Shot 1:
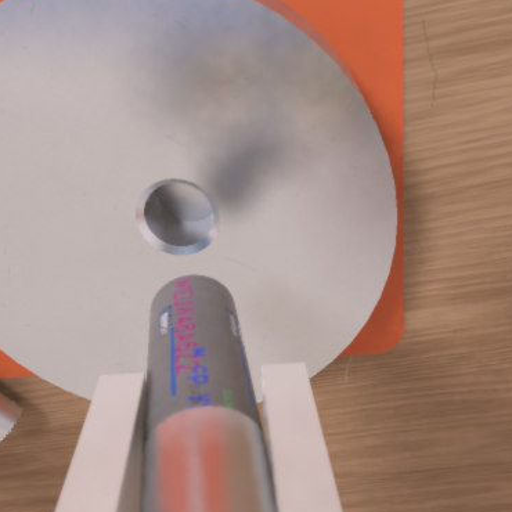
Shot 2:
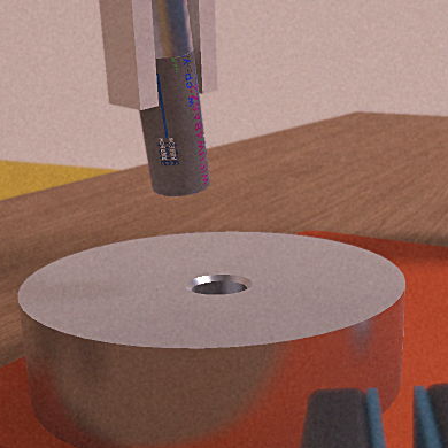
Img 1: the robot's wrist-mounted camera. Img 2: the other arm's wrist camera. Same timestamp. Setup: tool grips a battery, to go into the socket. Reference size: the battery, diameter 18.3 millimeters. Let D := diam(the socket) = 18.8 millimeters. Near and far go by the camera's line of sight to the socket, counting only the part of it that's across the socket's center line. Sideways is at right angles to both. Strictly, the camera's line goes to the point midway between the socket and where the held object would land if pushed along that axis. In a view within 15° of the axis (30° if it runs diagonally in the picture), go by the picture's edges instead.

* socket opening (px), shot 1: [177, 218]
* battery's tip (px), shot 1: [193, 311]
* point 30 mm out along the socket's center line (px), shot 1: [152, 276]
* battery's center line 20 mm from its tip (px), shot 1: [197, 366]
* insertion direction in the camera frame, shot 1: [0.05, -0.47, 0.88]
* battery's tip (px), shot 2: [181, 186]
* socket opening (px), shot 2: [219, 284]
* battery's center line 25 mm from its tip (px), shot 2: [170, 109]
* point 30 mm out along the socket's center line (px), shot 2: [215, 197]
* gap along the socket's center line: 34.4 mm
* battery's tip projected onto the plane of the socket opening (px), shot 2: [186, 288]
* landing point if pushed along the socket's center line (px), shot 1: [213, 239]
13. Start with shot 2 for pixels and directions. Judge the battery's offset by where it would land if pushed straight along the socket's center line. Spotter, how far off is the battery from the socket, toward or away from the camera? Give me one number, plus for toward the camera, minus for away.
+2.7 mm
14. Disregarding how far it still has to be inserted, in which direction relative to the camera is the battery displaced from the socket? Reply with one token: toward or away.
toward
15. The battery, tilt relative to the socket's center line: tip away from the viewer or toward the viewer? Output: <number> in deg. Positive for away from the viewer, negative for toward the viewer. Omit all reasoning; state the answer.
11
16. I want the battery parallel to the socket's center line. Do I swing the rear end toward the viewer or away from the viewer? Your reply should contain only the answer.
away
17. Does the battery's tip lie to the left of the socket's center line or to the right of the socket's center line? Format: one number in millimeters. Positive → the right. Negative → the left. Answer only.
-10.7
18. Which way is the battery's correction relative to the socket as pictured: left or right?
Right
